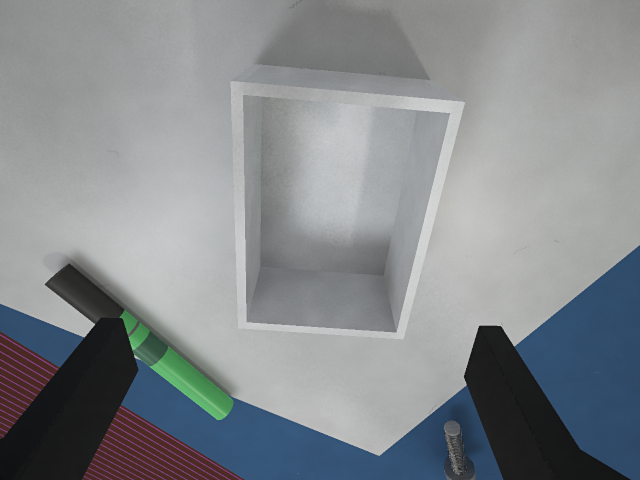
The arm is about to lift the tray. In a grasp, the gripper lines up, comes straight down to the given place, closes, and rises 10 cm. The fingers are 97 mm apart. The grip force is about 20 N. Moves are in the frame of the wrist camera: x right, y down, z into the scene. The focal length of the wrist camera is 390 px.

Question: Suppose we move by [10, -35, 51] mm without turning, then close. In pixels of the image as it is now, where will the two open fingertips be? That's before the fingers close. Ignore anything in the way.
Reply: [214, 227] and [448, 232]

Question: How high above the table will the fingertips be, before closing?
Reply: 43 mm

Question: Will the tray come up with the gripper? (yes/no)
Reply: yes
